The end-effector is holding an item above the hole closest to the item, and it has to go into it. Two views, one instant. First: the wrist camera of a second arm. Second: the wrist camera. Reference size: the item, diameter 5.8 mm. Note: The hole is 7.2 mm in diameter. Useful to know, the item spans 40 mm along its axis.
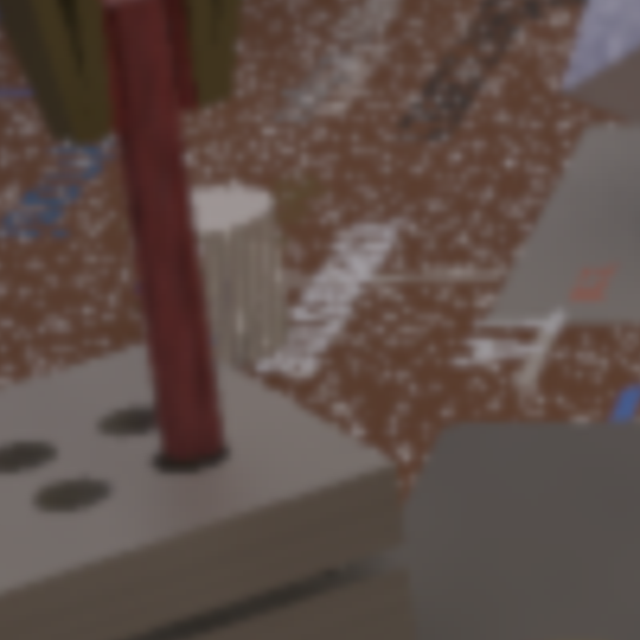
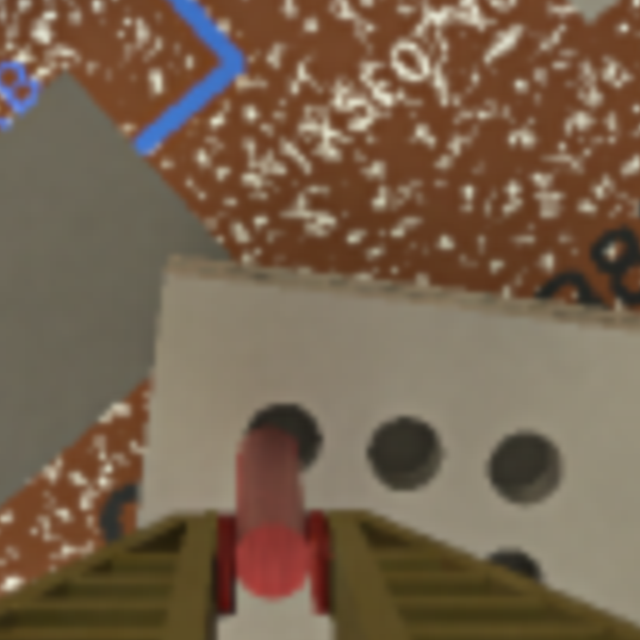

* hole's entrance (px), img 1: (189, 457)
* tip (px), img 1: (193, 446)
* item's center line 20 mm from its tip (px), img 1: (162, 229)
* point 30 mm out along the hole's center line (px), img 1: (140, 125)
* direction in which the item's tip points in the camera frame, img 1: [0.12, 0.88, 0.47]
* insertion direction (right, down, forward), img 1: [0.13, 0.88, 0.47]
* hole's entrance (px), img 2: (283, 440)
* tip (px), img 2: (268, 456)
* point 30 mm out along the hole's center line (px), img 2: (291, 511)
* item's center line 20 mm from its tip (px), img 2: (270, 502)
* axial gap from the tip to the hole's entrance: 0 mm
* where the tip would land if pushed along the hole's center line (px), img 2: (268, 456)
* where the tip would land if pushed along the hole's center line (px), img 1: (194, 447)
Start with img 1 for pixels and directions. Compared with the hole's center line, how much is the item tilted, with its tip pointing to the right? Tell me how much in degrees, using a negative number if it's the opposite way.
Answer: 0
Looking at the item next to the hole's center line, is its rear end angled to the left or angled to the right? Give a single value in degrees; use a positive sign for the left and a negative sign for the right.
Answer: 0
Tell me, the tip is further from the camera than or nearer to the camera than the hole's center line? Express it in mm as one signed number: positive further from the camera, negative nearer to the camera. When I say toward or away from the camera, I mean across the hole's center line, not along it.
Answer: 2
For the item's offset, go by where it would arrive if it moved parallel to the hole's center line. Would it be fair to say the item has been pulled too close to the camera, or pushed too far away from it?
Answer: pushed
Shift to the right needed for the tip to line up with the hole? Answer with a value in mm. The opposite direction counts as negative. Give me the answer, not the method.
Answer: 0
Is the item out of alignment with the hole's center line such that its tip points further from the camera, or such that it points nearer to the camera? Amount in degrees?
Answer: 0°
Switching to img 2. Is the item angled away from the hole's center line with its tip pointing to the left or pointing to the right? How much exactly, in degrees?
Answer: 0°
